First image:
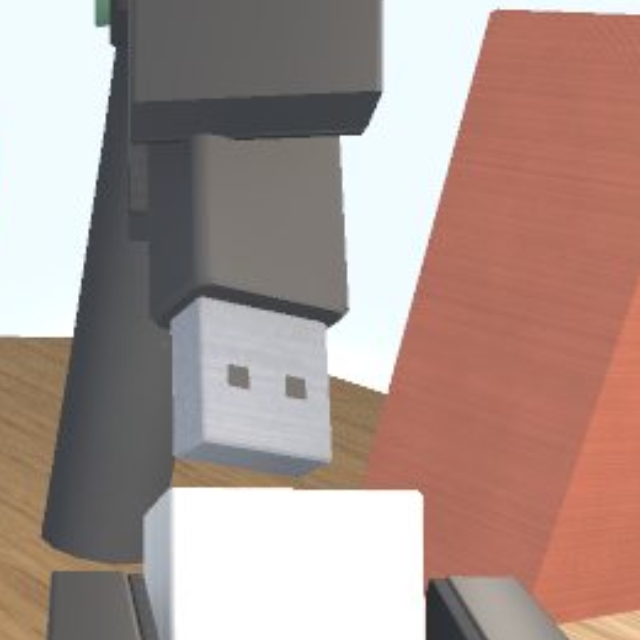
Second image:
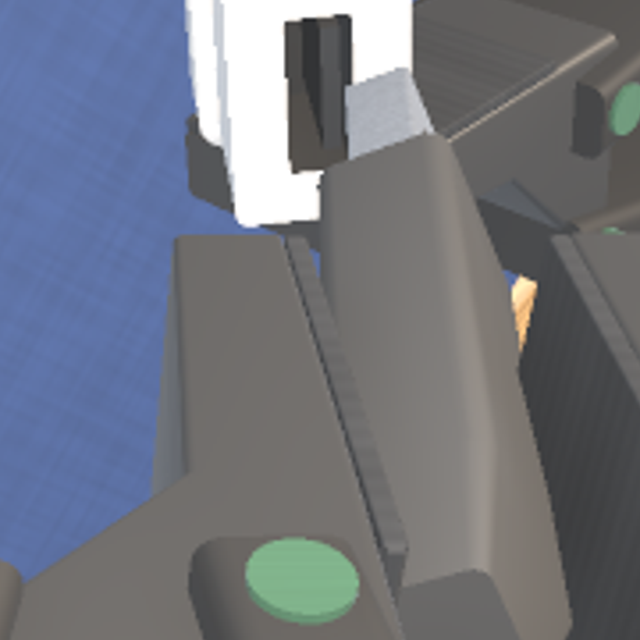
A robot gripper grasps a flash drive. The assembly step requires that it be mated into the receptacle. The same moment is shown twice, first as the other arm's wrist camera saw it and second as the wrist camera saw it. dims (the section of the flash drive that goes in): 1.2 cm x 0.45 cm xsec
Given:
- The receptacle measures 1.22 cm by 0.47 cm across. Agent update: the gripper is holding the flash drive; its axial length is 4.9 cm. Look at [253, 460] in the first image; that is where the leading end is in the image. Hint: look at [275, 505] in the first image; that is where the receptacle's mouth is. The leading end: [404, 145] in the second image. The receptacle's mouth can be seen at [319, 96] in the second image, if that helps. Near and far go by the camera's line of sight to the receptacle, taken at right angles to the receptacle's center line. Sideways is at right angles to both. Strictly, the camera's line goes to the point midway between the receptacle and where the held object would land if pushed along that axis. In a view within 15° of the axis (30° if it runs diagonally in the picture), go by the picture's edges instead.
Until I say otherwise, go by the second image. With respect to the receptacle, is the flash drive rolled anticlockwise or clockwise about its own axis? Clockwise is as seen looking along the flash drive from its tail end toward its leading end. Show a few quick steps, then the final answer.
Across its leading end, its midline runs from [373, 155] to [435, 133]
Matched to the receptacle, that would run from [371, 146] to [437, 143]
So it's rolled about 20° anticlockwise
=> Anticlockwise
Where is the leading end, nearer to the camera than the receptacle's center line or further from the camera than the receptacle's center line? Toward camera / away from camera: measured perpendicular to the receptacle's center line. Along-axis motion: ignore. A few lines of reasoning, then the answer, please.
The second image: leading end at [404, 145], receptacle at [319, 96]
The first image: leading end at [253, 460], receptacle at [275, 505]
Let g be the gap along the axis, d the offset away from the second image's camera, and s the offset to the right in the second image
s ≈ 4.5 mm
In the second image it looks 5.0 mm out along the axis: 0.49 g + 0.87 d - 0.03 s = 5.0
In the first image it looks 3.6 mm out along the axis: 0.98 g + 0.1 d + 0.17 s = 3.6
Solving: g = 2.4 mm, d = 4.5 mm
=> Further
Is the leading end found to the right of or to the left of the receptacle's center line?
Right
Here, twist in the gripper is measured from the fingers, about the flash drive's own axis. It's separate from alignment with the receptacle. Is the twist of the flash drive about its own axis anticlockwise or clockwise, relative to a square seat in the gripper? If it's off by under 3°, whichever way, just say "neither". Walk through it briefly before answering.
Across its leading end, its midline runs from [373, 155] to [435, 133]
Square in the fingers, that would run from [372, 142] to [437, 147]
So it's rolled about 28° anticlockwise
=> Anticlockwise
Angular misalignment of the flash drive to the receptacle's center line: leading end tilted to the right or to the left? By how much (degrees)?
Right, 6°
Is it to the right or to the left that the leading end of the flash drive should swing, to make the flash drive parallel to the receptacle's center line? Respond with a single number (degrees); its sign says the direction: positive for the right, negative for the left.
-6
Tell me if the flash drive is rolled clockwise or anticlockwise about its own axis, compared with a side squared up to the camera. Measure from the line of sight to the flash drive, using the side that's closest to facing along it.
Anticlockwise
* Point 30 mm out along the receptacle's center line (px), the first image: [271, 159]
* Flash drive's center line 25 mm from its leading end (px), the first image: [243, 175]
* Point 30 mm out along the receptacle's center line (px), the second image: [392, 343]
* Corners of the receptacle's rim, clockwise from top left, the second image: [282, 20], [352, 12], [355, 167], [289, 174]
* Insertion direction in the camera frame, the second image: [0.00, -0.59, 0.81]
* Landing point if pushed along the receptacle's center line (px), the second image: [398, 128]
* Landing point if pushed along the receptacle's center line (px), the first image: [253, 490]
